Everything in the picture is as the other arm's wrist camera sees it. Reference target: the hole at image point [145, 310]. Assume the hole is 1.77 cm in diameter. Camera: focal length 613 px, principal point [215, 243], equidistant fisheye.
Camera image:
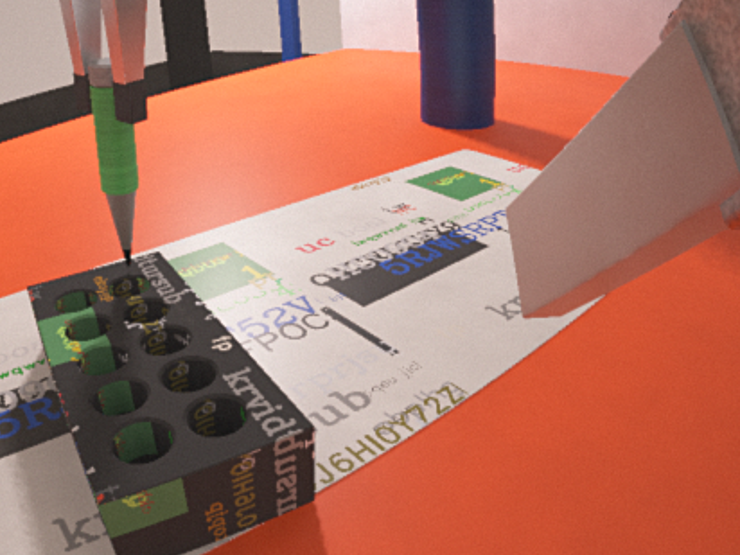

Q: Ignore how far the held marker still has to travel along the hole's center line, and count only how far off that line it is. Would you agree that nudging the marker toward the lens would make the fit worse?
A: No

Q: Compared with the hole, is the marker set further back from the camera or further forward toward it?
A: Further back

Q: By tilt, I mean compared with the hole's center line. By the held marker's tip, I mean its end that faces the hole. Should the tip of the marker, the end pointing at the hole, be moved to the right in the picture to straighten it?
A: Yes

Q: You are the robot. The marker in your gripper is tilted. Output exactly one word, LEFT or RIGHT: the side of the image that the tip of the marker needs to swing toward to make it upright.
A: RIGHT

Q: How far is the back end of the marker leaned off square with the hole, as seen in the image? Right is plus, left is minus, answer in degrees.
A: 3°

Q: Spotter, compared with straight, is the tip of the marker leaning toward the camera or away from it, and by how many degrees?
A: Away from the camera, 5°

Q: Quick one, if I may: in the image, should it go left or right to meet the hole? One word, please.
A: right
